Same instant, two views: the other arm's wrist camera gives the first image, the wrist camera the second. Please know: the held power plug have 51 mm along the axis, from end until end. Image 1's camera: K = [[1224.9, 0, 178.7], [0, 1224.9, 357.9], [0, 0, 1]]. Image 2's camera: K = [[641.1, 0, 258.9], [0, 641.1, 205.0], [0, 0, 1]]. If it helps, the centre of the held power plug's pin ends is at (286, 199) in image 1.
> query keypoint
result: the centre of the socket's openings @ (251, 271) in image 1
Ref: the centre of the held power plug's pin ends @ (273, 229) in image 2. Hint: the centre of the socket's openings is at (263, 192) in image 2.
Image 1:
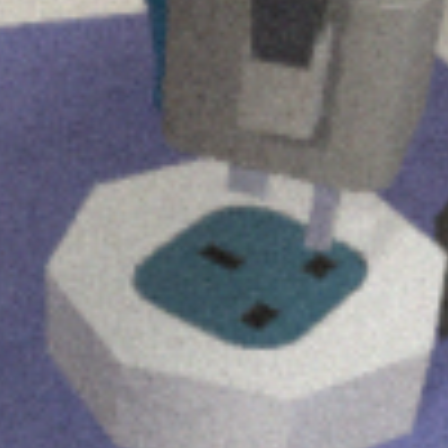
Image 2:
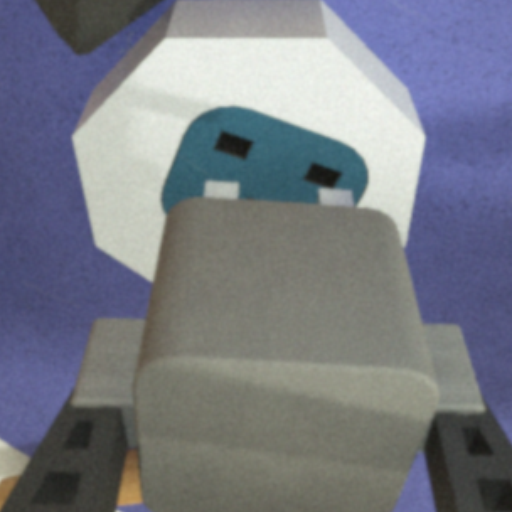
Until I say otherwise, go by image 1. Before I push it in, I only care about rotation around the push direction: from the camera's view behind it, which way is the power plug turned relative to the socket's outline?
Counterclockwise
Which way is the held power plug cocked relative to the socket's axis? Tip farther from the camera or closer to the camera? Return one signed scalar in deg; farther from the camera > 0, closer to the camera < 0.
0.0
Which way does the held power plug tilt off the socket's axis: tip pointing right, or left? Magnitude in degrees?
0.0°
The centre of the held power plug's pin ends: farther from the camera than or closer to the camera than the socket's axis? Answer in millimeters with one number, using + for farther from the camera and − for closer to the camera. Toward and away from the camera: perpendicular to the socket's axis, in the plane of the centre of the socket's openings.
-3.0
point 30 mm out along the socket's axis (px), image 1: (266, 143)
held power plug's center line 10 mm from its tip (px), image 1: (292, 154)
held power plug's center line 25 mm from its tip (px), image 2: (274, 321)
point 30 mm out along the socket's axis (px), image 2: (262, 282)
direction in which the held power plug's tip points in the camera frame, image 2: [0.01, -0.62, 0.79]
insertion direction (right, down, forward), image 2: [0.01, -0.62, 0.79]
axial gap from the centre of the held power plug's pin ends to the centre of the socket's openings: 19.9 mm
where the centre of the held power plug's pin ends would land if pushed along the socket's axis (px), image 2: (273, 173)
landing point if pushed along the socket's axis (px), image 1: (275, 283)
